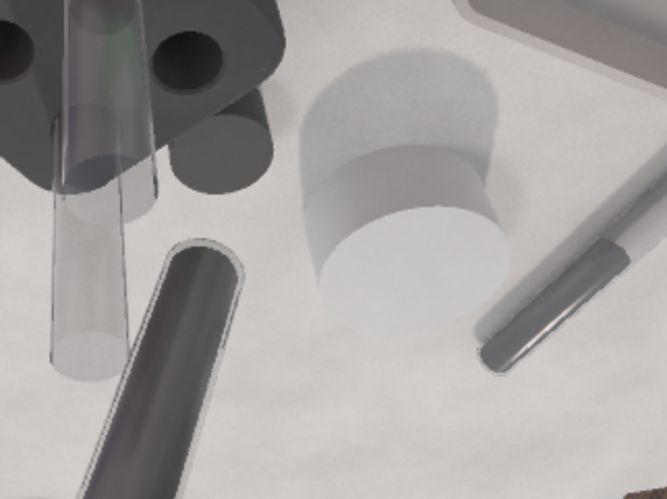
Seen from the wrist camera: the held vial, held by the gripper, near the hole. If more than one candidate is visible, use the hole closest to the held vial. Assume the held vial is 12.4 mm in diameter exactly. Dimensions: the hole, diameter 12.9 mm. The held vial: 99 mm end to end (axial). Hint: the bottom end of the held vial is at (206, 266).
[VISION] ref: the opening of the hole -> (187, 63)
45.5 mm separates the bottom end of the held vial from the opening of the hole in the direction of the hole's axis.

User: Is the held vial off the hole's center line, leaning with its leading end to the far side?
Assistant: yes
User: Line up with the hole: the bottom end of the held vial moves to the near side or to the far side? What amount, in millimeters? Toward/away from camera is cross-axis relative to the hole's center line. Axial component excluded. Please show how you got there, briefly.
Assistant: Leading end at (206, 266), hole at (187, 63)
Gap along the axis ≈ 45.5 mm
Pushed straight in, it lands at (182, 86)
Its miss has a component of 22.3 px to the far side
Scale that way ≈ 4.48 px/mm
Offset = 22.3 / 4.48 = 5.0 mm
Answer: 5.0 mm to the near side
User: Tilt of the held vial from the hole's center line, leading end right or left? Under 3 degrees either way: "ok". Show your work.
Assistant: Leading end at (206, 266)
30 mm back along its center line: (155, 420)
If it were straight, that would be at (228, 434)
The difference has a component of 70.6 px left
At about 7.74 px/mm, that's 70.6 / 7.74 = 9.1 mm
Its tail end leans asin(9.1 / 30) = 18° that way, so its leading end points right
Answer: right
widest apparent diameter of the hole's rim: 72 px
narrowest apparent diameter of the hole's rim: 58 px
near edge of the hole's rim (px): (183, 33)
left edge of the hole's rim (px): (152, 69)
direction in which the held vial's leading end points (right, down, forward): [0.30, -0.64, 0.71]
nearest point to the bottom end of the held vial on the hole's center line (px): (213, 241)
